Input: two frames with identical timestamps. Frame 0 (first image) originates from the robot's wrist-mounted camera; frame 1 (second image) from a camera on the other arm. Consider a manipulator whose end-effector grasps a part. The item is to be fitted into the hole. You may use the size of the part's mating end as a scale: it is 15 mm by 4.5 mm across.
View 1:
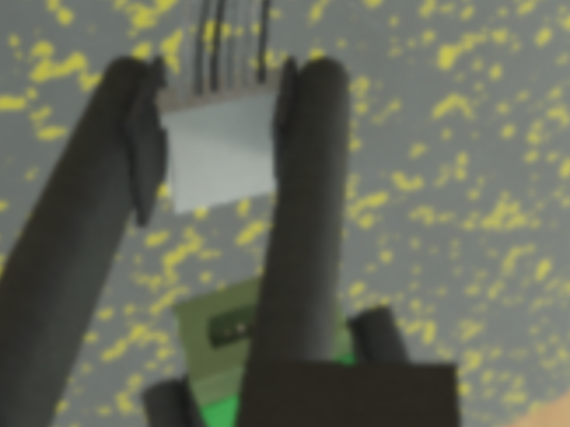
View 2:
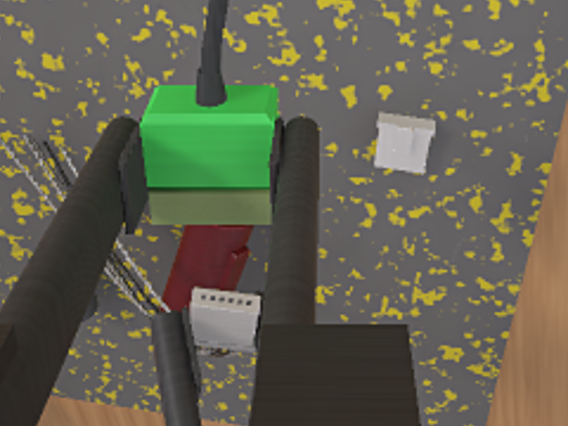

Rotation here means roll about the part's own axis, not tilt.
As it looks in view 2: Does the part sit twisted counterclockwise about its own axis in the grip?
no
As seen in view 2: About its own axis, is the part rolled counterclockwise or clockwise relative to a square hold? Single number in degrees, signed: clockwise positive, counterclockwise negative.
21
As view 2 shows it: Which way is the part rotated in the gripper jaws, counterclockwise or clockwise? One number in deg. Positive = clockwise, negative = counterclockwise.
21
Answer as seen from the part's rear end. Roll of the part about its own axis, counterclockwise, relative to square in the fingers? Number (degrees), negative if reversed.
21
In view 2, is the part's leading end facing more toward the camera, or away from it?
toward
